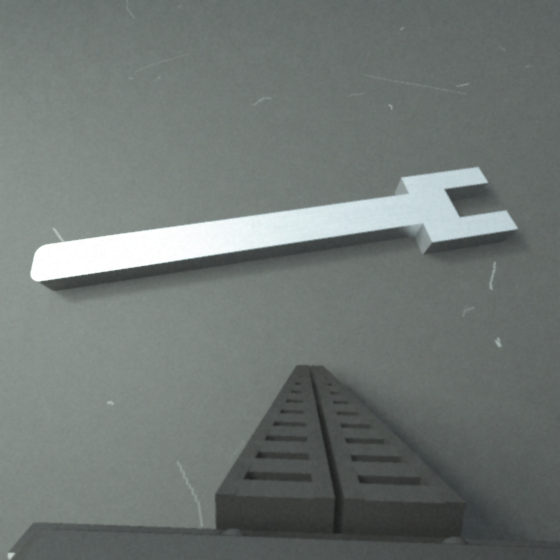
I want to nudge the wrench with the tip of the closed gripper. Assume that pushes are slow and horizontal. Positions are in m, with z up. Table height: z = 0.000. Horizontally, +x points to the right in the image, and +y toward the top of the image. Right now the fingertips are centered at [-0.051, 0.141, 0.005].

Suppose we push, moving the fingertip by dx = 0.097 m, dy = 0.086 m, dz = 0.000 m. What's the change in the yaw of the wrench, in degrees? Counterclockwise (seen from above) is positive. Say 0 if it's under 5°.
10

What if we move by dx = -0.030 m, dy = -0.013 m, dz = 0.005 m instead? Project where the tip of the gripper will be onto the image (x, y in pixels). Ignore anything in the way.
[226, 420]

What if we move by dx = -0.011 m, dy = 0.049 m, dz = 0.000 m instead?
[279, 269]
